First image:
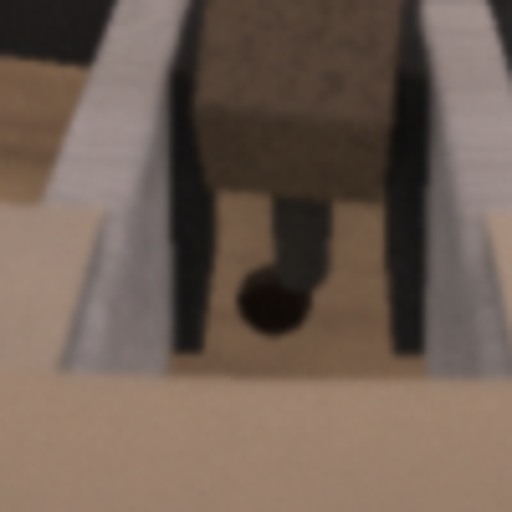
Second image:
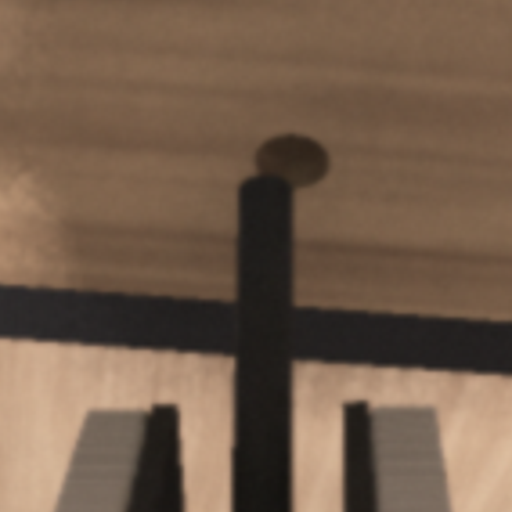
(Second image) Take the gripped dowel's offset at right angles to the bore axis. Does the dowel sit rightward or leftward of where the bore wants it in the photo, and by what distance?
Leftward, 2 mm

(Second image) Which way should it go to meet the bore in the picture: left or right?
Right

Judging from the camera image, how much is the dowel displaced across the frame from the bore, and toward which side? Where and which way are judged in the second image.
2 mm toward the left

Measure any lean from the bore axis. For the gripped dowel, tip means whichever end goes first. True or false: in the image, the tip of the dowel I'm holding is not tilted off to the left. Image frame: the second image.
False

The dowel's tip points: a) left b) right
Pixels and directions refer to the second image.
a

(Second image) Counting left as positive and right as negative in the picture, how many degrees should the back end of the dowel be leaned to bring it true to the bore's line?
3°

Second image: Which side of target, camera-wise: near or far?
Far.

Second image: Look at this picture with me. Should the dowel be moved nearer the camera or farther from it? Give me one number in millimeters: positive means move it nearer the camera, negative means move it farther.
+3 mm

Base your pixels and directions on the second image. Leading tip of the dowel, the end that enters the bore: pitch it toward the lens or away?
Away

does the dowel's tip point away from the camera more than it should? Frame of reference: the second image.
no
